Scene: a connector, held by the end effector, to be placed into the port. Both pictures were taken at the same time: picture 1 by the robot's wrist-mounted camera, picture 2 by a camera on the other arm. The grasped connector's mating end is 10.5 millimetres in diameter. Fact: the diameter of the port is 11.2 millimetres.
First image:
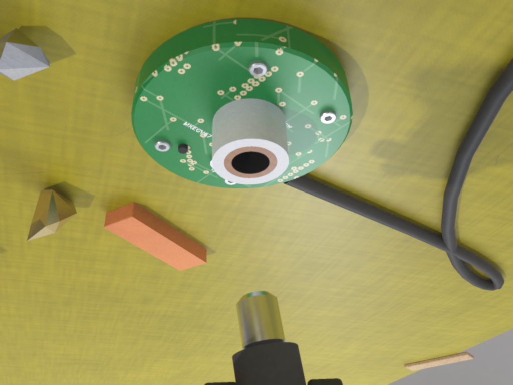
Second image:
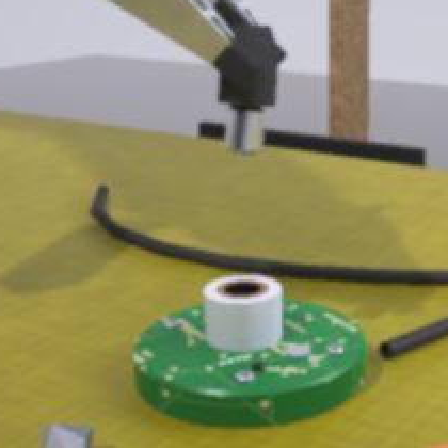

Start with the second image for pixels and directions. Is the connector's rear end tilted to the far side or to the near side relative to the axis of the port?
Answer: Far side
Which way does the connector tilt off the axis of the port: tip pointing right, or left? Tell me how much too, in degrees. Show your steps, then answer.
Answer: Tip at (243, 153)
30 mm back along its center line: (250, 46)
If it were straight, that would be at (240, 46)
The difference has a component of 10.3 px right
At about 3.66 px/mm, that's 10.3 / 3.66 = 2.8 mm
Its rear end leans asin(2.8 / 30) = 5° that way, so its tip points left
Final answer: Left, 5°
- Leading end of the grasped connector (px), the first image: (255, 296)
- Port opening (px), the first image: (250, 163)
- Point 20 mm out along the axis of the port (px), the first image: (252, 222)
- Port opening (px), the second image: (242, 288)
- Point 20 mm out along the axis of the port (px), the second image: (240, 223)
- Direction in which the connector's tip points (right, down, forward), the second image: [-0.09, 0.98, 0.17]
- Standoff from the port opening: 40.7 mm
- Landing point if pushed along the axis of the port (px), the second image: (247, 289)
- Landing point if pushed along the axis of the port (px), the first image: (250, 165)
